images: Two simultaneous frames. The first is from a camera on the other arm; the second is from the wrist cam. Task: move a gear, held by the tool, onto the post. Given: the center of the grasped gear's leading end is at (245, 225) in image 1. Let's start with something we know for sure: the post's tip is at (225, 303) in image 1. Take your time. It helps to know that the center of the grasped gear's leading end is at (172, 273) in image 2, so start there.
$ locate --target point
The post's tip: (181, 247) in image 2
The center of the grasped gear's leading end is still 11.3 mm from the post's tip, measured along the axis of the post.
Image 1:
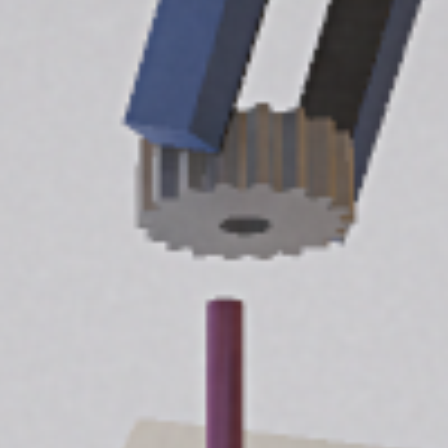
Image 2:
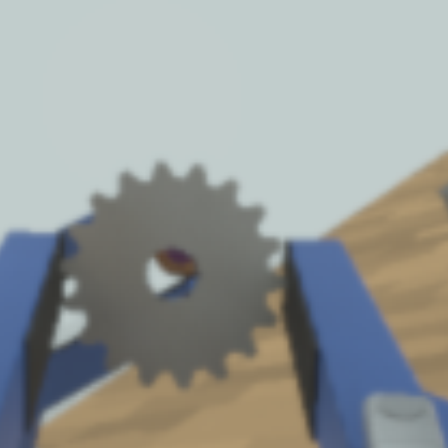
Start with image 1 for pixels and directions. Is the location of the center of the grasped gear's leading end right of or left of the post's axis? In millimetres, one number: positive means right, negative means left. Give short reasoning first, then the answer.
Leading end at (245, 225), post at (225, 303)
Gap along the axis ≈ 11.3 mm
Pushed straight on, it lands at (245, 297)
Its miss has a component of 20.1 px right
Scale that way ≈ 6.72 px/mm
Offset = 20.1 / 6.72 = 3.0 mm
So: 3.0
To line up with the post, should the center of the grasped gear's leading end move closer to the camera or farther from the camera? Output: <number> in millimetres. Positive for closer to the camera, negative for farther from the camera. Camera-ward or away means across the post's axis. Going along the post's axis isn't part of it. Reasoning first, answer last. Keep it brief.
Leading end at (245, 225), post at (225, 303)
Gap along the axis ≈ 11.3 mm
Pushed straight on, it lands at (245, 297)
Its miss has a component of 6.3 px closer to the camera
Scale that way ≈ 1.96 px/mm
Offset = 6.3 / 1.96 = 3.2 mm
So: -3.2
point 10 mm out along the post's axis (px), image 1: (225, 240)
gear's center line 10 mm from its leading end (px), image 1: (245, 163)
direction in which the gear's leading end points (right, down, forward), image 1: [-0.01, 0.97, -0.25]
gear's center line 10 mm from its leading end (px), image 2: (172, 274)
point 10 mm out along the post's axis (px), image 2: (181, 246)
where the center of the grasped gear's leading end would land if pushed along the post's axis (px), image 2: (172, 272)
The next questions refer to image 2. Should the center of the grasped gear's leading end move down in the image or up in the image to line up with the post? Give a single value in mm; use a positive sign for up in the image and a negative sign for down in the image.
4.1
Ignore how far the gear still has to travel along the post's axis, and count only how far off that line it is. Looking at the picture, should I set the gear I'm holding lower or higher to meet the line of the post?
higher
